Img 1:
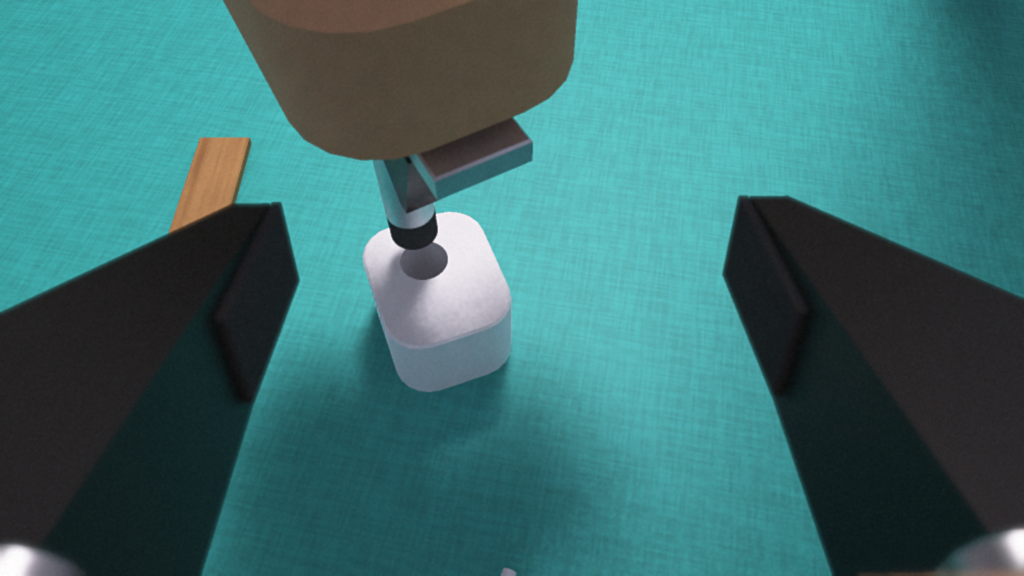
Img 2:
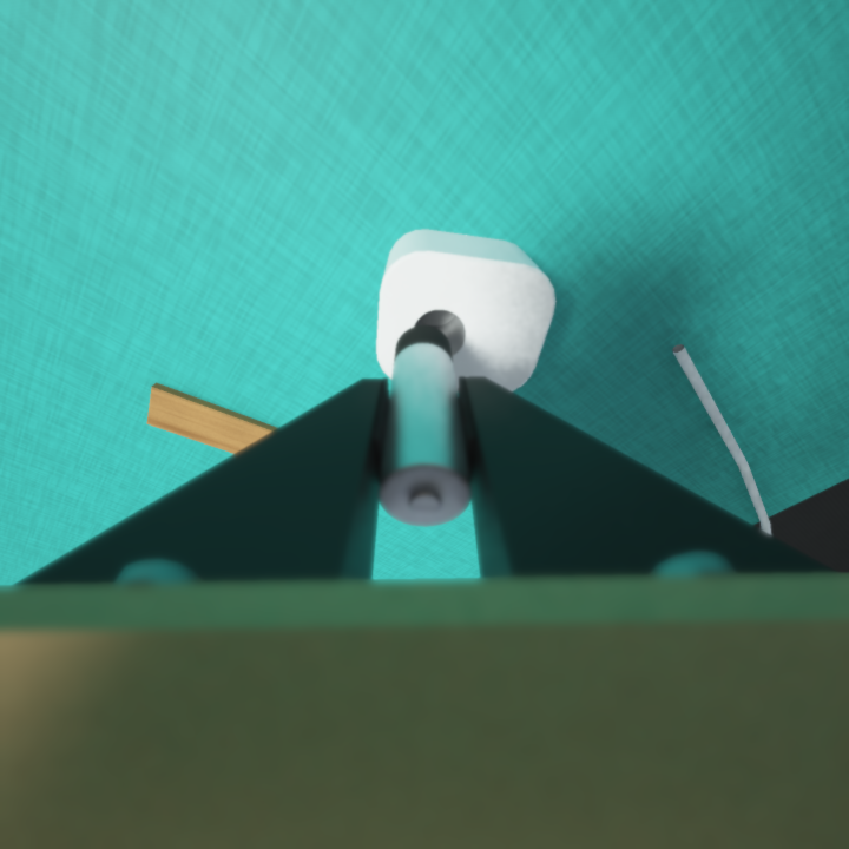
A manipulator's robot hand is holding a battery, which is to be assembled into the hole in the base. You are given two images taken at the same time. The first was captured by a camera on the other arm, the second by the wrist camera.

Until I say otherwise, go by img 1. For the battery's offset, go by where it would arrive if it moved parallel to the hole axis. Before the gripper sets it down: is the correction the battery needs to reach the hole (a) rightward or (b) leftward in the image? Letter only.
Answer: a
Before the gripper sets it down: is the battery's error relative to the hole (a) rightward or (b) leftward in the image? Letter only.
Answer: b
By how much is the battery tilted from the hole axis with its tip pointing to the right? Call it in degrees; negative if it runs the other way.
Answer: 1
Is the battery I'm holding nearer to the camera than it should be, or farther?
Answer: It's farther than it should be.
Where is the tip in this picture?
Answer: (414, 231)
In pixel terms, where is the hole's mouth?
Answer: (424, 260)
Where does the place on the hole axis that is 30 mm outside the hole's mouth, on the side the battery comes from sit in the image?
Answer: (413, 195)
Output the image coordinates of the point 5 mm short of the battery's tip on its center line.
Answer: (412, 221)
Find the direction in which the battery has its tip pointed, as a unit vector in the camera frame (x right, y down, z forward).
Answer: [0.01, 0.55, 0.83]
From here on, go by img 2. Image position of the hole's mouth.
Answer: (438, 335)
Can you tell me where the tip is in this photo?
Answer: (423, 350)
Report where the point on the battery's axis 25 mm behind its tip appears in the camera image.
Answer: (423, 406)
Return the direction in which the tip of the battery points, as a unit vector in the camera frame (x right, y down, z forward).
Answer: [-0.01, -0.61, 0.79]
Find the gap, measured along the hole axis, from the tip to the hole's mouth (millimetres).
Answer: 9.3 mm
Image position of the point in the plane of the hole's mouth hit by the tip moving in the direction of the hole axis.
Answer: (422, 336)
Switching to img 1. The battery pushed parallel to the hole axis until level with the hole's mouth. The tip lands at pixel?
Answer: (417, 250)
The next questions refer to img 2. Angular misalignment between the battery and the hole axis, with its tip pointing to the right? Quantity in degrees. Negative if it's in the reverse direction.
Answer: 0
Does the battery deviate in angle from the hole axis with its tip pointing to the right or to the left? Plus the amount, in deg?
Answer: 0°
